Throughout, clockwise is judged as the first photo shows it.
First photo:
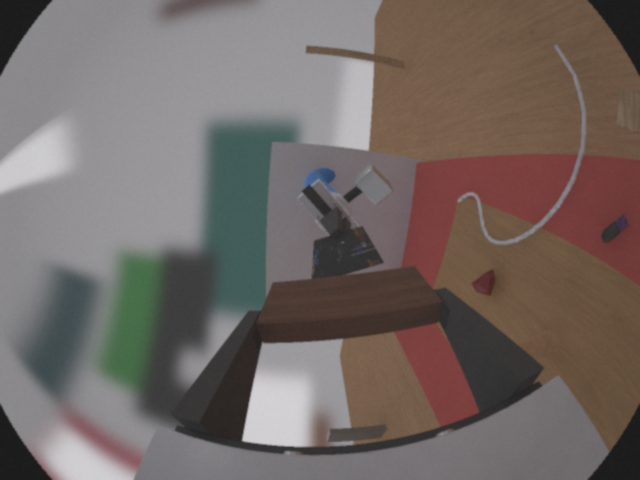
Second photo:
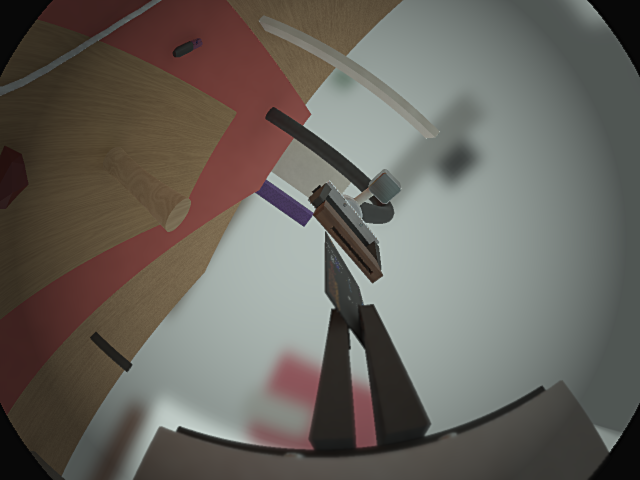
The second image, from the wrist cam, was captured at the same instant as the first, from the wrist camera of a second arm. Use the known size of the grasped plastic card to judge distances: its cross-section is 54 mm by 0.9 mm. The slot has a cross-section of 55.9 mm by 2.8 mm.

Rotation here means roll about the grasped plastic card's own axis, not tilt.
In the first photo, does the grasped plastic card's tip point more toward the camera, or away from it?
toward
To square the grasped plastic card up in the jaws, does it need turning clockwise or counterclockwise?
counterclockwise
